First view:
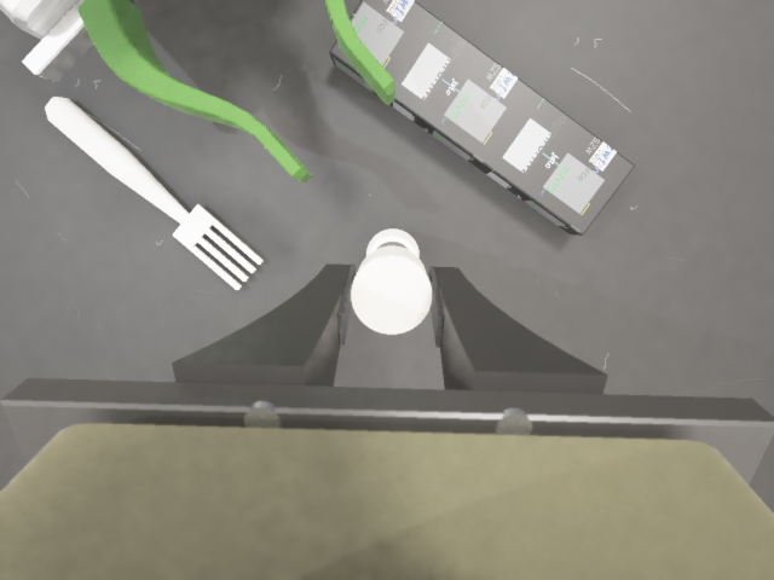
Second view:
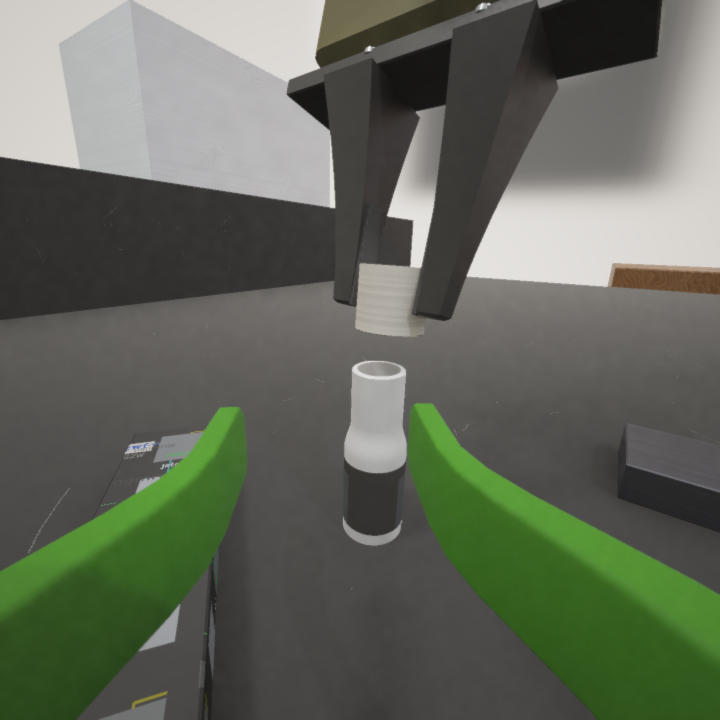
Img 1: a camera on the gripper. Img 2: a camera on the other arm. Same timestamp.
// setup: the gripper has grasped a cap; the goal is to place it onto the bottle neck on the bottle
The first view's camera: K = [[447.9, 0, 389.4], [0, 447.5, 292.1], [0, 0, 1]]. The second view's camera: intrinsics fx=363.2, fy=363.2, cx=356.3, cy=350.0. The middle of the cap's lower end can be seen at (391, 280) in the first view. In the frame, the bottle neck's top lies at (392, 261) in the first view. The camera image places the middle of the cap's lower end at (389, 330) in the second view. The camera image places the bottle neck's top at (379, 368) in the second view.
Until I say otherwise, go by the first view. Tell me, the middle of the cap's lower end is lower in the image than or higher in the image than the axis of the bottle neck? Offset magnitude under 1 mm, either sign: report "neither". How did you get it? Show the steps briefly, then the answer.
Leading end at (391, 280), bottle neck at (392, 261)
Gap along the axis ≈ 11.7 mm
Pushed straight on, it lands at (392, 275)
Its miss has a component of 14.0 px down in the image
Scale that way ≈ 2.97 px/mm
Offset = 14.0 / 2.97 = 4.7 mm
Final answer: Lower

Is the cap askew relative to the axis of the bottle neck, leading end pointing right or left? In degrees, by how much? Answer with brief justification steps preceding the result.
Leading end at (391, 280)
10 mm back along its center line: (391, 287)
If it were straight, that would be at (391, 284)
The difference has a component of 0.1 px right
At about 3.47 px/mm, that's 0.1 / 3.47 = 0.0 mm
Its rear end leans asin(0.0 / 10) = 0° that way
Final answer: 0°

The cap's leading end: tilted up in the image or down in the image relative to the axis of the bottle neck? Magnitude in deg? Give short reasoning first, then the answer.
Leading end at (391, 280)
10 mm back along its center line: (391, 287)
If it were straight, that would be at (391, 284)
The difference has a component of 2.7 px down in the image
At about 3.43 px/mm, that's 2.7 / 3.43 = 0.8 mm
Its rear end leans asin(0.8 / 10) = 5° that way, so its leading end points up in the image
Final answer: Up, 5°
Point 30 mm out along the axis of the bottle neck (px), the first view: (391, 271)
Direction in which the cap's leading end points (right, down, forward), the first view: [0.01, -0.23, 0.97]
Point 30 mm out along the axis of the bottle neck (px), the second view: (383, 271)
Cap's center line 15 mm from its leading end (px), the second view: (393, 282)
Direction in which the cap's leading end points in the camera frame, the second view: [-0.07, 0.97, 0.22]
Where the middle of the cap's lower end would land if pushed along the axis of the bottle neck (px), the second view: (387, 365)
